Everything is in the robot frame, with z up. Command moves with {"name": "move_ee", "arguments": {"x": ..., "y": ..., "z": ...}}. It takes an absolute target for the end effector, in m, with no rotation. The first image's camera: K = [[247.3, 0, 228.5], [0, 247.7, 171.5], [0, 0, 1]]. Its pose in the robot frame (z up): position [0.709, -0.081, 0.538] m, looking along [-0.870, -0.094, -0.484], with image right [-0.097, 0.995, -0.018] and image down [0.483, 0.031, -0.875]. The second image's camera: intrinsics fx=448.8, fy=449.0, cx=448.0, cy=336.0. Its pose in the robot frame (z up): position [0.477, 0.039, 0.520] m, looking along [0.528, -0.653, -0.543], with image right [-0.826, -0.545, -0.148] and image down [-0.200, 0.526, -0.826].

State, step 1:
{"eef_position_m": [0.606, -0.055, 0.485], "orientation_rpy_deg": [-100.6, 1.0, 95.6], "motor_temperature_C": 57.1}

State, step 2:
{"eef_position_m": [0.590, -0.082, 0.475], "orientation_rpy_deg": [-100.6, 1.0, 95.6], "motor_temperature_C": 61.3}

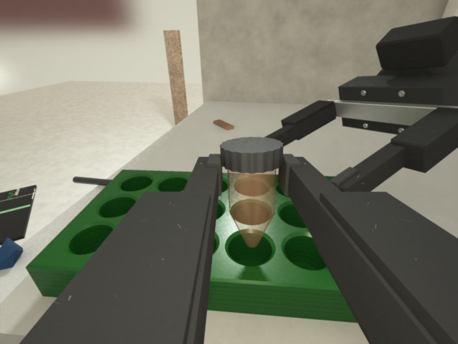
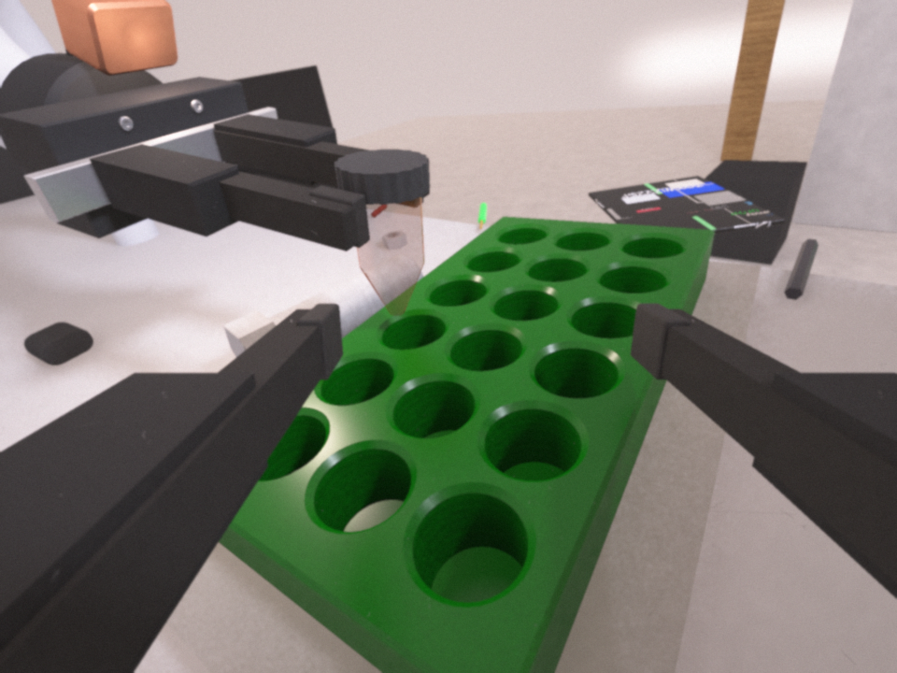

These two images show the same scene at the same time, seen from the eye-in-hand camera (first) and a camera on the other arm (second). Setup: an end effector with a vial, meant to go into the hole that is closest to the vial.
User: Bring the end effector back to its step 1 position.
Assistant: {"name": "move_ee", "arguments": {"x": 0.606, "y": -0.055, "z": 0.485}}

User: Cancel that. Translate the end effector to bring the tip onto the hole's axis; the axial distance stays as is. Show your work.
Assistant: Now at [0.590, -0.082, 0.475]
Move by [-0.006, -0.001, 0.000]
x: 0.590 - 0.006 = 0.584
y: -0.082 - 0.001 = -0.083
z: 0.475 + 0.000 = 0.475
Answer: {"name": "move_ee", "arguments": {"x": 0.584, "y": -0.083, "z": 0.475}}
